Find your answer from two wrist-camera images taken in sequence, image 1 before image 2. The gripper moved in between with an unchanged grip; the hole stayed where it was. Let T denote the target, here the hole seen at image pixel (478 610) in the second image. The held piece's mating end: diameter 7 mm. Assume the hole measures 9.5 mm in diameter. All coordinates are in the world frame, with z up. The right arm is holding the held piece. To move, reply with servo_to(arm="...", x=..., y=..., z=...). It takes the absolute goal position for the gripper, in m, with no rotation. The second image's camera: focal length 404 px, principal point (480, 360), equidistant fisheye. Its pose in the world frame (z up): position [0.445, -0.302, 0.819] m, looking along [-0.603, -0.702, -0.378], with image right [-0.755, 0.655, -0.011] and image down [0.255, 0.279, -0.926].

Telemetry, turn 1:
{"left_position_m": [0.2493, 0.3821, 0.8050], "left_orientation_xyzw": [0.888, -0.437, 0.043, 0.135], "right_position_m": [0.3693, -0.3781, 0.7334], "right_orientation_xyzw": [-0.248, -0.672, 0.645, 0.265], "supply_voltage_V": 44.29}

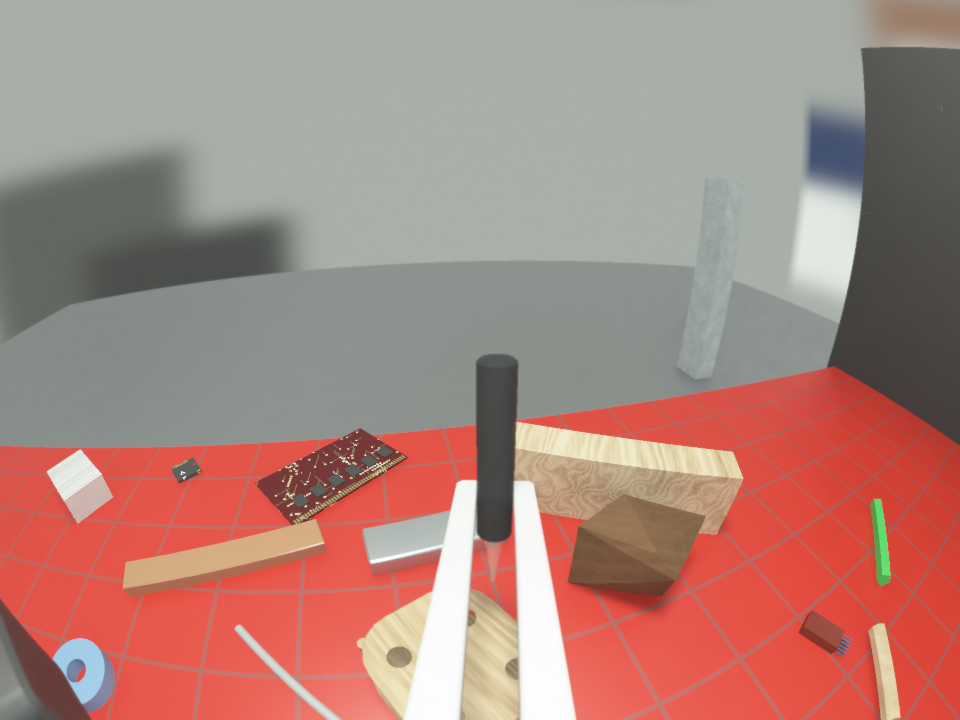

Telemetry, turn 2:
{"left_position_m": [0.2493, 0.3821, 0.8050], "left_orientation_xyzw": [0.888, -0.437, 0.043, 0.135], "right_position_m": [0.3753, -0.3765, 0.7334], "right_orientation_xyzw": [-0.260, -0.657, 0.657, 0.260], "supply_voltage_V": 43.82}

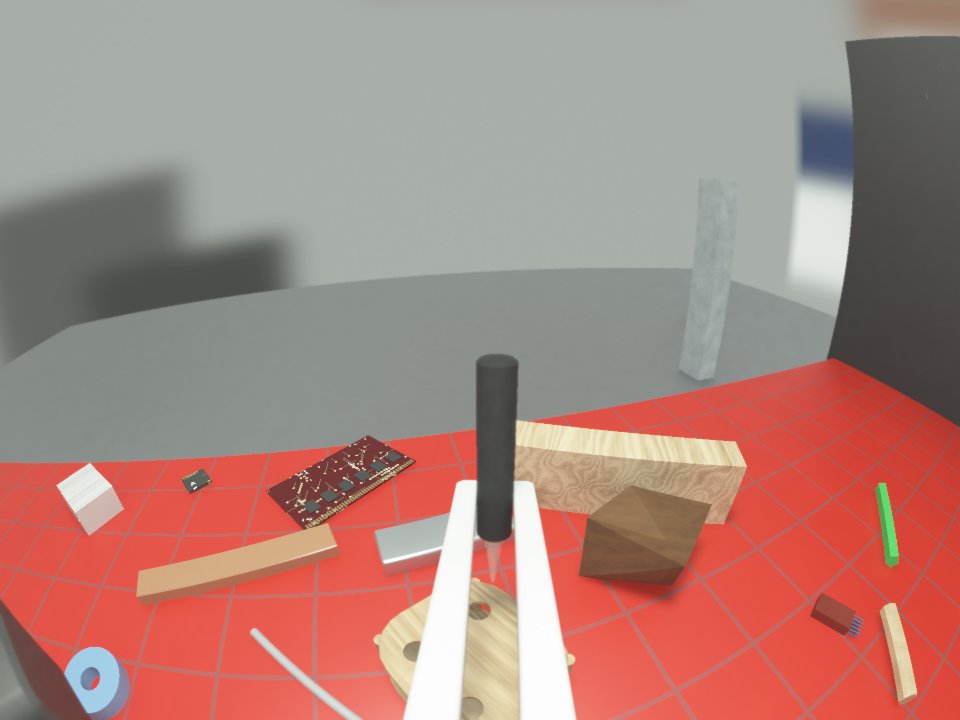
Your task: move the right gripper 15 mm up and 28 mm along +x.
servo_to(arm="right", x=0.4033, y=-0.3765, z=0.7484)
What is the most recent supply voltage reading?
43.82 V
